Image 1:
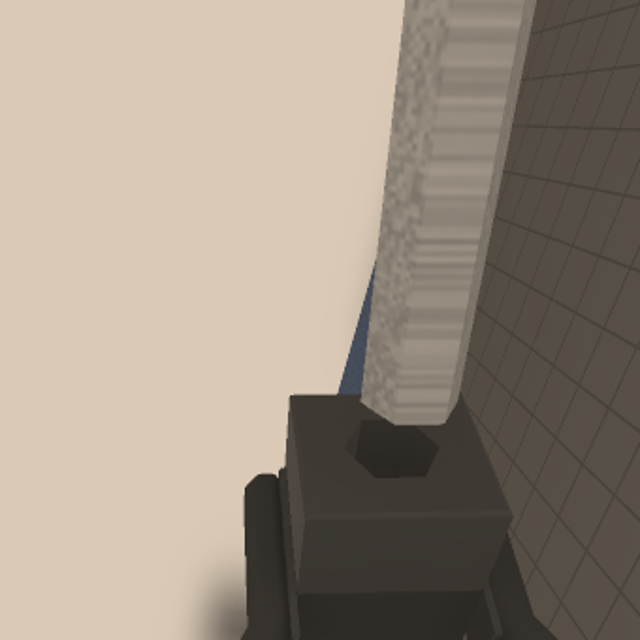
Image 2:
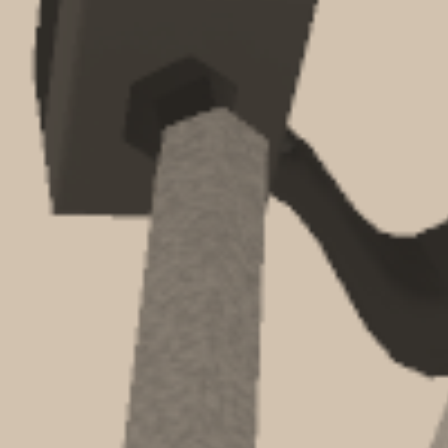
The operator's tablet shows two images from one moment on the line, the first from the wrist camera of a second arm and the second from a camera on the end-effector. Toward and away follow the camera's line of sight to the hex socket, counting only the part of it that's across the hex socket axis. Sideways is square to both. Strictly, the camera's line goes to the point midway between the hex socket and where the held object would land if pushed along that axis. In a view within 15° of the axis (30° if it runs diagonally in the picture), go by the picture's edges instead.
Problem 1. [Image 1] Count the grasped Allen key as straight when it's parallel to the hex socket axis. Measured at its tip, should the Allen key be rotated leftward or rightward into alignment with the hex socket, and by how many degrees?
Leftward, 3°
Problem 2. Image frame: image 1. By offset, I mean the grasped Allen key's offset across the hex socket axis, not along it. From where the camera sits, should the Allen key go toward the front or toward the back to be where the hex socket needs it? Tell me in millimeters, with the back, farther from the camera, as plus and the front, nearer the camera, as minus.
+1.4 mm
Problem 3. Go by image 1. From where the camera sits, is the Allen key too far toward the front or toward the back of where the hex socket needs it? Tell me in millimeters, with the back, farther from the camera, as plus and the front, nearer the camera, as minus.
-1.4 mm
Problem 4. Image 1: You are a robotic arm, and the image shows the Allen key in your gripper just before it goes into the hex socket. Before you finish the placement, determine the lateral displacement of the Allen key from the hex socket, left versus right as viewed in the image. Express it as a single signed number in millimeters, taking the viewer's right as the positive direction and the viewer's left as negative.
+0.7 mm
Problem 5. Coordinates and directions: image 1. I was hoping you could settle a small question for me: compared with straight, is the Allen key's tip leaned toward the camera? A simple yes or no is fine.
Yes
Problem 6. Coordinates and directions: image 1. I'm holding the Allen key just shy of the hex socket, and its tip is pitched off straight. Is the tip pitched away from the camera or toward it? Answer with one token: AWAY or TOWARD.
TOWARD
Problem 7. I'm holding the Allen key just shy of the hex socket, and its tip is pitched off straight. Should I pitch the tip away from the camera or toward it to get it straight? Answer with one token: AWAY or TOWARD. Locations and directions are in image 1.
AWAY
